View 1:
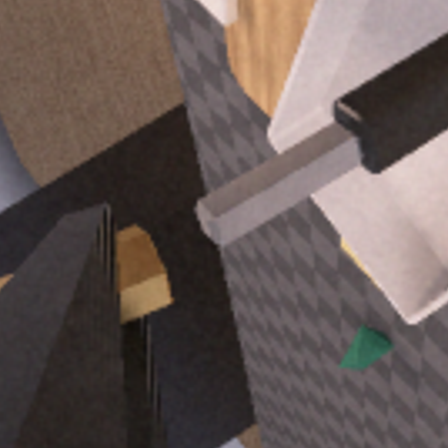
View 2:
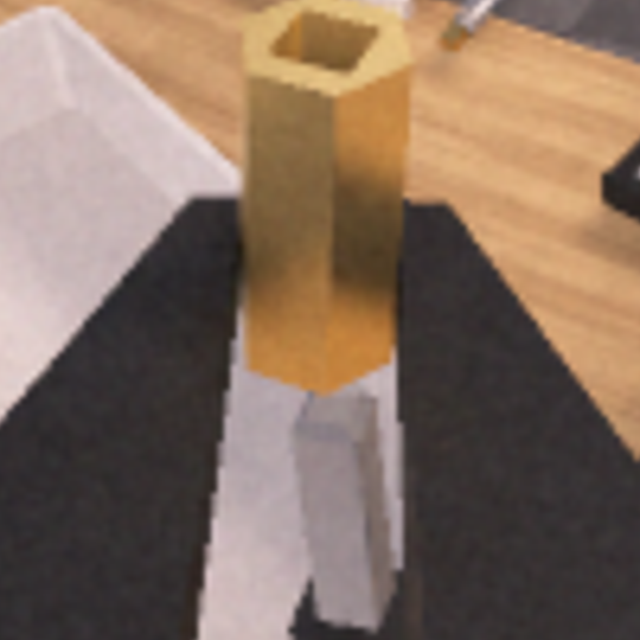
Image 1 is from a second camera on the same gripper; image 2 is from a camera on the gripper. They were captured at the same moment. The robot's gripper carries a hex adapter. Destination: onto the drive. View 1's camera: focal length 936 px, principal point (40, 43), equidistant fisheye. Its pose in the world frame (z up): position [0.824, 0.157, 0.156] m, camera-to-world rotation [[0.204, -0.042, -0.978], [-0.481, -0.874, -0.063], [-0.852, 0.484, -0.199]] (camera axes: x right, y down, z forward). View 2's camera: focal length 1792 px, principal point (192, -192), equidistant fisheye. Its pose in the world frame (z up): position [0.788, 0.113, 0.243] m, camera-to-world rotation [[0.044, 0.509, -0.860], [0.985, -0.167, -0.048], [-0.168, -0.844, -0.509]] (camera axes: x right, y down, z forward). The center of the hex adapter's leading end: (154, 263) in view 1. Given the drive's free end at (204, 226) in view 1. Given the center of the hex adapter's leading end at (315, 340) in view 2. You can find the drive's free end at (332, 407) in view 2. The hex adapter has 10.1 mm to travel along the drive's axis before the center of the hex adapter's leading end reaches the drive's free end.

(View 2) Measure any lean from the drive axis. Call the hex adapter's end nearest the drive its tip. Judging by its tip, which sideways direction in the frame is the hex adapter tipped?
Left

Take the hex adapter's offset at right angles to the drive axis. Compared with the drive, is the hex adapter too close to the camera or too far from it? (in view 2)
Too close

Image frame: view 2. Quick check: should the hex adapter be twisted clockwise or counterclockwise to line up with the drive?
counterclockwise

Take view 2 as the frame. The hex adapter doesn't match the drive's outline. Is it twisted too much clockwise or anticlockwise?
clockwise
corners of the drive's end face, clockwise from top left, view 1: (193, 207), (207, 223), (216, 246), (202, 230)
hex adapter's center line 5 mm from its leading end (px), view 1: (125, 275)
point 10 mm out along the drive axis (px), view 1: (150, 256)
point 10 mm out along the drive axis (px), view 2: (321, 327)
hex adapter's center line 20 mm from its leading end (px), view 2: (321, 155)
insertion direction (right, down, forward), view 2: [0.14, 0.89, 0.44]
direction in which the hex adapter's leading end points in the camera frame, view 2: [0.02, 0.89, 0.45]
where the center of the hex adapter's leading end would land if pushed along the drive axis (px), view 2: (326, 421)
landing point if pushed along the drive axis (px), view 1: (209, 232)
